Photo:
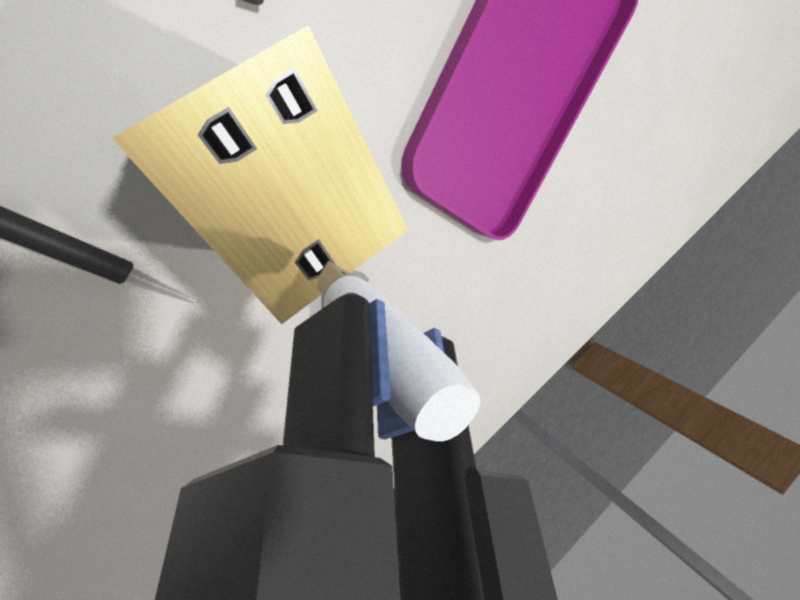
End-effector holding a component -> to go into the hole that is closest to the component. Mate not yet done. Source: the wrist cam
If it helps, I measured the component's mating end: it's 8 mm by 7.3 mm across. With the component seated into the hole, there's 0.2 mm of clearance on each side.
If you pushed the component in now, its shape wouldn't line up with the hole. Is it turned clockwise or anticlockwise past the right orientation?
It's turned anticlockwise past it.

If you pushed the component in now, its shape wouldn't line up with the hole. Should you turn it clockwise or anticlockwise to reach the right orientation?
Turn it clockwise.

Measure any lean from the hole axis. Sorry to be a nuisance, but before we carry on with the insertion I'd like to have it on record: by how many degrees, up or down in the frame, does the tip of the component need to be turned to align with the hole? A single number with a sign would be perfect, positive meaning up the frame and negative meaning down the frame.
-4°
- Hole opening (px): (314, 262)
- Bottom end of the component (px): (333, 279)
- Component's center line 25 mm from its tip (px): (375, 328)
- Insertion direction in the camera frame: [-0.49, -0.37, 0.79]
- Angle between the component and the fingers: 35 deg
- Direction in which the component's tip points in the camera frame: [-0.48, -0.43, 0.77]
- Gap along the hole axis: 16 mm
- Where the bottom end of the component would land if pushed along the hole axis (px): (314, 262)
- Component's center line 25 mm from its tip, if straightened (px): (376, 320)
